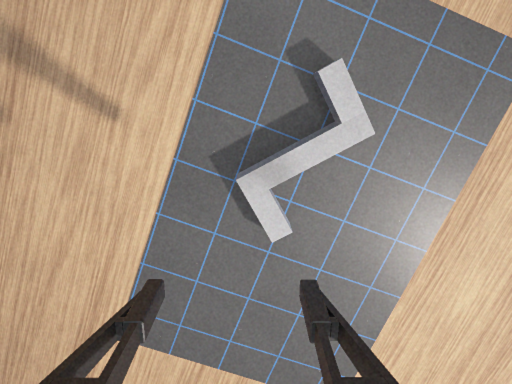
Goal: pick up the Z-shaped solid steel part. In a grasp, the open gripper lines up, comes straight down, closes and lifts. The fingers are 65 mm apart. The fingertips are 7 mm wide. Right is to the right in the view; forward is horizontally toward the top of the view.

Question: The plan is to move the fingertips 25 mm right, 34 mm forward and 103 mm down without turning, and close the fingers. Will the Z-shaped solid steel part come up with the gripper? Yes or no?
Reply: Yes

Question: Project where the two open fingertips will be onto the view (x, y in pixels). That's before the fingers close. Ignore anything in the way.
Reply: (230, 172) and (316, 172)

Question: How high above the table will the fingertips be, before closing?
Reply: 6 mm

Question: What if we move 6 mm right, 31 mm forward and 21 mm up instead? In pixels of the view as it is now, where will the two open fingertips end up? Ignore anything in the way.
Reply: (160, 248) and (323, 249)

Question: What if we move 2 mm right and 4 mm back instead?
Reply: (169, 294) and (303, 294)

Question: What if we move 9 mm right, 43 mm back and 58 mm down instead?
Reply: (204, 297) and (299, 297)

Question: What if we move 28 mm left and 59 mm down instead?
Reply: (145, 238) and (244, 238)
